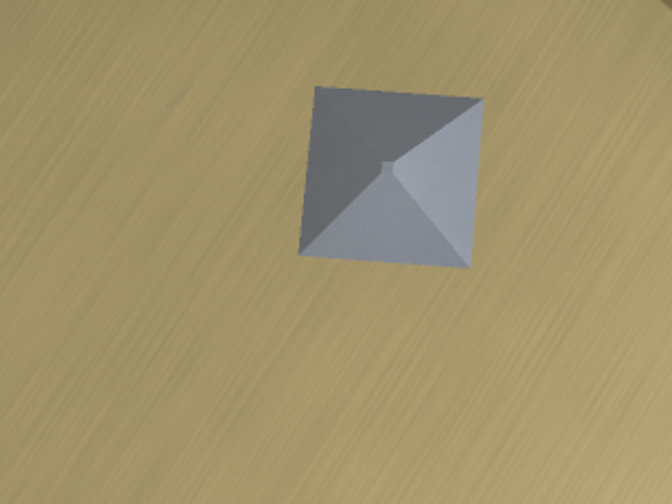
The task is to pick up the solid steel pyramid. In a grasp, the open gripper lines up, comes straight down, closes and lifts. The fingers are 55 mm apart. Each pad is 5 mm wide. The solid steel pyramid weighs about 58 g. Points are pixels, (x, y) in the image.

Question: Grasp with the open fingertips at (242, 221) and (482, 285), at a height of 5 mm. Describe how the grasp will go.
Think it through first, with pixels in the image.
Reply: Way in: clear.
Between the pads: nothing. They close 1 mm short of it.
Answer: The fingers miss it, and close on air.
